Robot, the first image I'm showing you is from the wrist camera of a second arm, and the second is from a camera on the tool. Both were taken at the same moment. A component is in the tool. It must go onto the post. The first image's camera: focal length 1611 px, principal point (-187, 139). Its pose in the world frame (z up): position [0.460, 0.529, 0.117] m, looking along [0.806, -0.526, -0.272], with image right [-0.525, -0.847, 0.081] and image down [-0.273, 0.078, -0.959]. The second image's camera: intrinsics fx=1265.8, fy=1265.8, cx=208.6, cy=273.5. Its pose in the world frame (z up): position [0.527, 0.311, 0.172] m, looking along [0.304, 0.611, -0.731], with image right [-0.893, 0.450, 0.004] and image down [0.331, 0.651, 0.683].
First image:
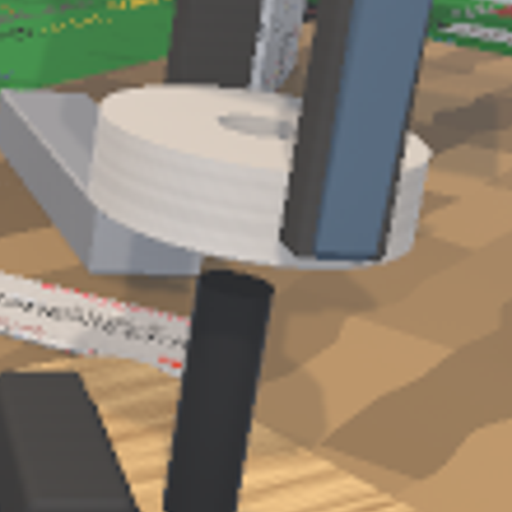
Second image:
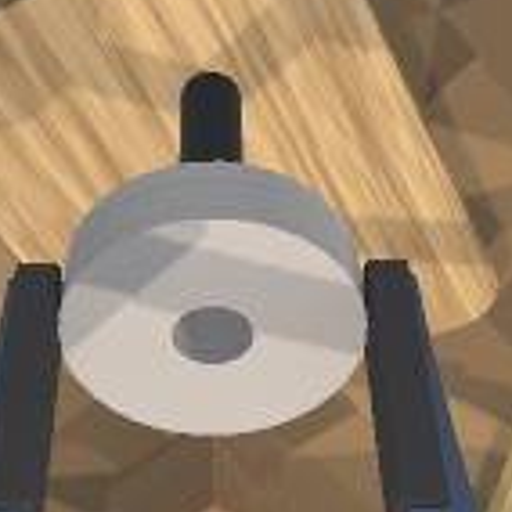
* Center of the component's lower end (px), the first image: (246, 213)
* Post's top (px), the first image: (235, 283)
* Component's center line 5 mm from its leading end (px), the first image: (254, 169)
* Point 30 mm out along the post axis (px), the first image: (280, 10)
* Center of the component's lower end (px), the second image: (212, 275)
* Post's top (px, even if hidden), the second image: (211, 230)
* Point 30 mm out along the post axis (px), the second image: (213, 423)
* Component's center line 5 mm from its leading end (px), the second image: (212, 305)
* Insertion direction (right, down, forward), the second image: [0.00, -0.68, 0.73]
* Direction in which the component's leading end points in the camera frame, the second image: [0.00, -0.68, 0.73]
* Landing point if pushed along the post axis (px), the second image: (211, 230)
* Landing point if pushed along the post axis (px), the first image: (235, 283)
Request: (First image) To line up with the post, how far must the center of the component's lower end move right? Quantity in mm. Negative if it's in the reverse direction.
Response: 0
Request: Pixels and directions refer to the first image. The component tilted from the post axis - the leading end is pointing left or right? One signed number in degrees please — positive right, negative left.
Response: 0
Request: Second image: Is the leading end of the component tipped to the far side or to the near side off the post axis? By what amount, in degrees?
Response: 0 degrees
